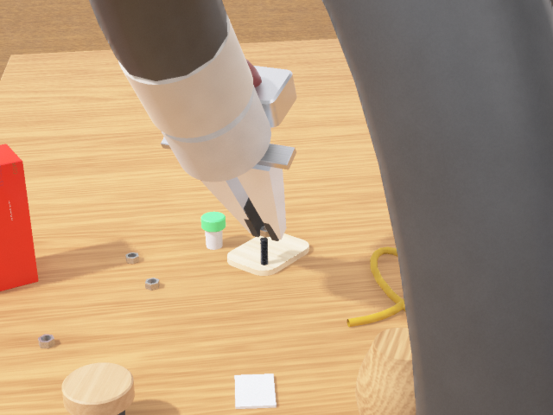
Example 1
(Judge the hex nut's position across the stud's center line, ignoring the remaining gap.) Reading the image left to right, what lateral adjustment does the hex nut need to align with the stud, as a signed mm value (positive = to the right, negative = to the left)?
-2 mm

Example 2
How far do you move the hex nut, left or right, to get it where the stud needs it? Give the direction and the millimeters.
2 mm left
